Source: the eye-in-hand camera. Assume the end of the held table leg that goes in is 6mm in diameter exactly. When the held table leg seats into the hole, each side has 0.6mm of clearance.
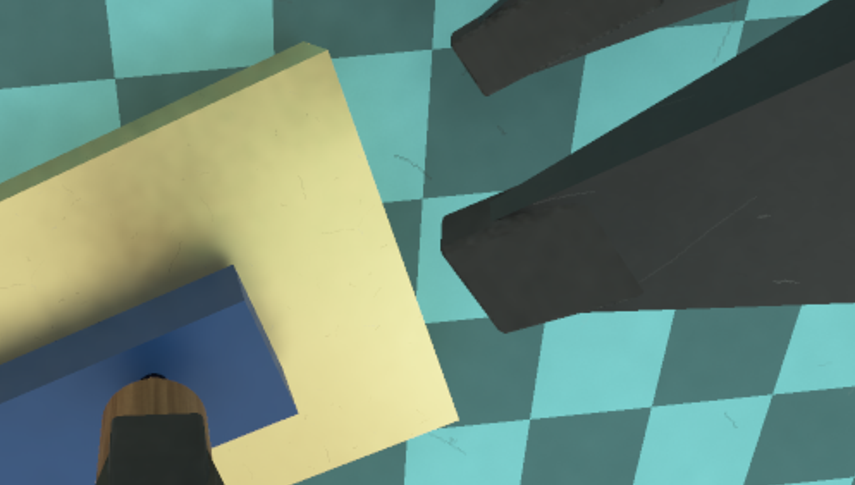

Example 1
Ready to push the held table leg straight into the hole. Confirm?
Yes. It's lined up and straight, so guide it straight in.
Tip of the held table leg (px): [154, 387]
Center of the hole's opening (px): [154, 387]
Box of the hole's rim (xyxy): [137, 373, 170, 400]
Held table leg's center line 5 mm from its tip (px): [154, 402]
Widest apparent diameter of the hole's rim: 32 px
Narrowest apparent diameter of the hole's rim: 27 px

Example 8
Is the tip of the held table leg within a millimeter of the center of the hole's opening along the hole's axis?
Yes
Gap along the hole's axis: 0 mm
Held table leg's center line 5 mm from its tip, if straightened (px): [154, 402]
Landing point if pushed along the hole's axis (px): [154, 387]
